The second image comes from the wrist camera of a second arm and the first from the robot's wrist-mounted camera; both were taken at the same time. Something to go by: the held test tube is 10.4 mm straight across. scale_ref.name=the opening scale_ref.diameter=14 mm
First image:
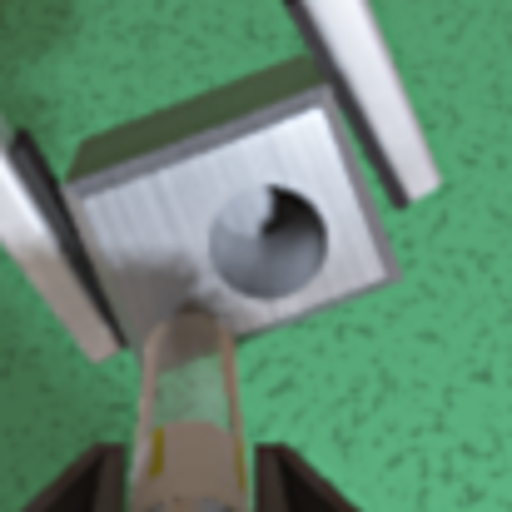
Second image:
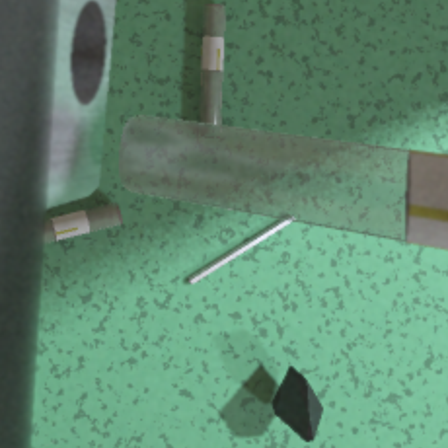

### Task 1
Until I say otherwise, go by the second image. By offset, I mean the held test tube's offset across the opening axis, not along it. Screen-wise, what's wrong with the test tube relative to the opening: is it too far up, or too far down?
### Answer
It's too far down on the screen.
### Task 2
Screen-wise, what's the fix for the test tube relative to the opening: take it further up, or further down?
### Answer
Take it further up on the screen.
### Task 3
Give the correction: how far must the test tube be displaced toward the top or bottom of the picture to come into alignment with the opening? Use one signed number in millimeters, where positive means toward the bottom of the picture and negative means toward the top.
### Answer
-12.5 mm
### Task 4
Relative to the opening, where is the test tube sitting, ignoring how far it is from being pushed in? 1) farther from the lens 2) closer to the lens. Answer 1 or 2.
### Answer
1
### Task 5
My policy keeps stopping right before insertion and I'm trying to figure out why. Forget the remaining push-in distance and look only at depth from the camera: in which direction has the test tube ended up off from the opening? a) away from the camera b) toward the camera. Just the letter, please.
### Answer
a
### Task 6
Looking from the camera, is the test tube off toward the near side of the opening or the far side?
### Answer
Far side
